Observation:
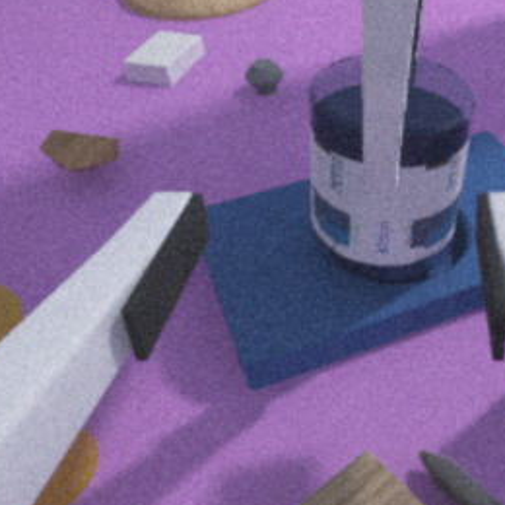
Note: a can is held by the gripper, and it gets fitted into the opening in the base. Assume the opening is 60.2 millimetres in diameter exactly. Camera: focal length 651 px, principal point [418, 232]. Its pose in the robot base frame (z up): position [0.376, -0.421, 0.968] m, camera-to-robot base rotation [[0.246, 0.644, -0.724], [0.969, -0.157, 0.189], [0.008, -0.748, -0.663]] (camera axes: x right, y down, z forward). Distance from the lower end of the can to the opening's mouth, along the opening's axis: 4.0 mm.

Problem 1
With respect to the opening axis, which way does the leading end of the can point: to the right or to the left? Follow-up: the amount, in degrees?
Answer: 4.7 deg left
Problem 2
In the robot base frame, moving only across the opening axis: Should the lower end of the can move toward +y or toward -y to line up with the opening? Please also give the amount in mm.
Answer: 8 mm +y
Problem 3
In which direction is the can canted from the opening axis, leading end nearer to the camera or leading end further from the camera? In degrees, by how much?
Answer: 0.6 deg nearer
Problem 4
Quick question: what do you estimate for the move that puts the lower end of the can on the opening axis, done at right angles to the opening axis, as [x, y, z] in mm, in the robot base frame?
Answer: [-4.9, 7.9, 0.0]
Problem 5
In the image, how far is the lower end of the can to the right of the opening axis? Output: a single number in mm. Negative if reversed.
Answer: -7
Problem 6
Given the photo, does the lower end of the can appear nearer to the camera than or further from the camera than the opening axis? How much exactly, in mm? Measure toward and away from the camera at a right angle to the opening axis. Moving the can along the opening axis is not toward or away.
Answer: 6 mm nearer
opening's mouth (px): [398, 231]
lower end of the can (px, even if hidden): [382, 234]
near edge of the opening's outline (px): [400, 280]
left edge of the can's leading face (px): [317, 232]
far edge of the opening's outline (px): [396, 189]
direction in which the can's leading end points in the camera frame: [-0.09, 0.75, 0.65]
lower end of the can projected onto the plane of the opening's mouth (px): [383, 241]
